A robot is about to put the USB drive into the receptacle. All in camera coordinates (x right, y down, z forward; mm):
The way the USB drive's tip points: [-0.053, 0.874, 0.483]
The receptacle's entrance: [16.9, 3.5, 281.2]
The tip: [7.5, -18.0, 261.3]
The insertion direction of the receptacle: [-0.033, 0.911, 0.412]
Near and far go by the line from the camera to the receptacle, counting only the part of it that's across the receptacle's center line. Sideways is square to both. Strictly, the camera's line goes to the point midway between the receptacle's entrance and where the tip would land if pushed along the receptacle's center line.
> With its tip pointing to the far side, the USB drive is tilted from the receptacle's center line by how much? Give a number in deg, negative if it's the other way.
4.5

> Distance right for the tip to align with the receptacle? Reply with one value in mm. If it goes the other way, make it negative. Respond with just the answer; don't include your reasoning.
9.7

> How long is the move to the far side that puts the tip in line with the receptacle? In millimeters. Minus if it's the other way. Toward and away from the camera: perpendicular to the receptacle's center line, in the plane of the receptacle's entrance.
9.8

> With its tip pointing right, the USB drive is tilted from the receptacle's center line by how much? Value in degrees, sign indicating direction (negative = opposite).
-1.5
